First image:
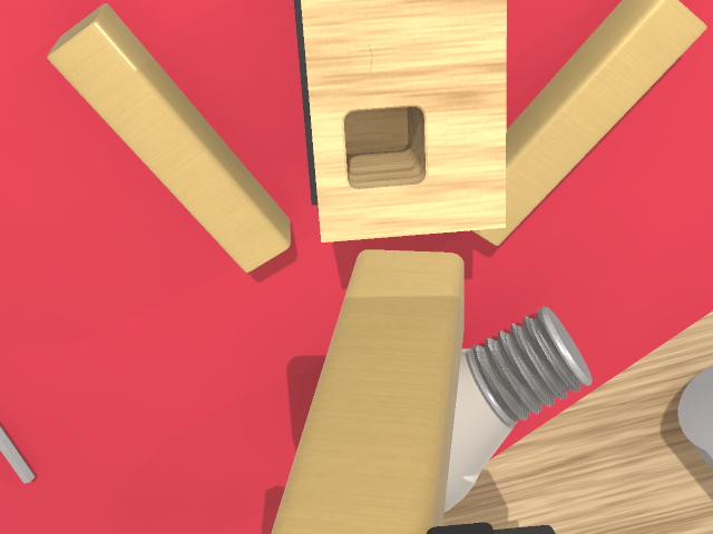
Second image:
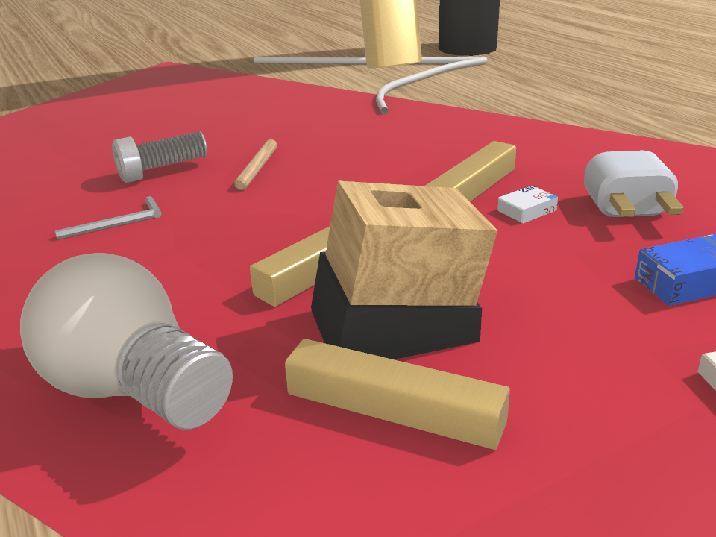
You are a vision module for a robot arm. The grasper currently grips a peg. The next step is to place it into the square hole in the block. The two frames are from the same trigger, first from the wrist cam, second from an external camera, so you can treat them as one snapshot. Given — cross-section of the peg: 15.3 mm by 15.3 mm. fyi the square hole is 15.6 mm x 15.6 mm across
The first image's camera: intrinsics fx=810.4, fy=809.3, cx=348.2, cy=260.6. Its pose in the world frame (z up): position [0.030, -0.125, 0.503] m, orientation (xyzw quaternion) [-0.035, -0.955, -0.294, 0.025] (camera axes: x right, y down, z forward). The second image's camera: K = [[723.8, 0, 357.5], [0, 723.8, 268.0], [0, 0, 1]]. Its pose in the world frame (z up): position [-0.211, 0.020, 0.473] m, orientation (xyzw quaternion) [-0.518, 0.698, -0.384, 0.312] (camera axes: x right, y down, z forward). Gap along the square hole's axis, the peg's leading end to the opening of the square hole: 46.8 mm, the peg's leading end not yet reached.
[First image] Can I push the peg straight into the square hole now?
No. Tilt the peg's tail end 18° right and 8° to the near side, pivoting on its tip. Shift the peg 4.0 mm right and 9.2 mm to the near side. Then slide it straight in.
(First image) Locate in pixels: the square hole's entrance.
[385, 149]
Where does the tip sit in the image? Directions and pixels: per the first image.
[411, 292]
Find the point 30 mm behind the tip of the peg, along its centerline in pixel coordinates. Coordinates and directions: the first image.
[380, 447]
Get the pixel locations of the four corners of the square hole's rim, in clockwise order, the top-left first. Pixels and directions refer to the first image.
[343, 112], [424, 106], [426, 184], [348, 190]
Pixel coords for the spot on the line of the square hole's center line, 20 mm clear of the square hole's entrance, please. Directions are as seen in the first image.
[397, 176]
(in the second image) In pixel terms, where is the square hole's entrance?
[395, 198]
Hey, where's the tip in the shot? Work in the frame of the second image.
[394, 65]
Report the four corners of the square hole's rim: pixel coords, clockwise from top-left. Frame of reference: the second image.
[369, 188], [408, 191], [422, 208], [382, 206]
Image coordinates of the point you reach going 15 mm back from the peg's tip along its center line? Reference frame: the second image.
[389, 17]
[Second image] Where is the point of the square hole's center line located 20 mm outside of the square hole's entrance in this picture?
[406, 146]
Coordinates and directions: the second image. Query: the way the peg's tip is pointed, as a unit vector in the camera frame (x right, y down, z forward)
[0.11, 0.95, 0.29]
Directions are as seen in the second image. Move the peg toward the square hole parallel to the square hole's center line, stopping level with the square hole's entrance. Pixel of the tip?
[368, 195]
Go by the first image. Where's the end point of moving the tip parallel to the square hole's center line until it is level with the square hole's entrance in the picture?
[381, 198]
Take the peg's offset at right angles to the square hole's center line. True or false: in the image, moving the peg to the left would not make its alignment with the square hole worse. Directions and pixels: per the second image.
False
